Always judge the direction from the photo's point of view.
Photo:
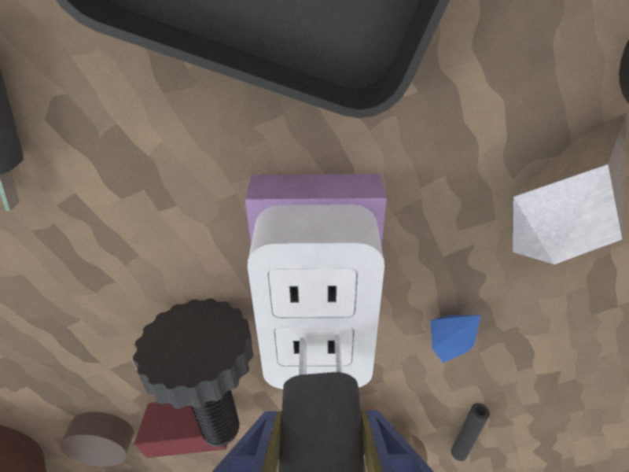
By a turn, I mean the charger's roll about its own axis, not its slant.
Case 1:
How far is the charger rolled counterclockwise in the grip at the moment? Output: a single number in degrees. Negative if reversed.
8
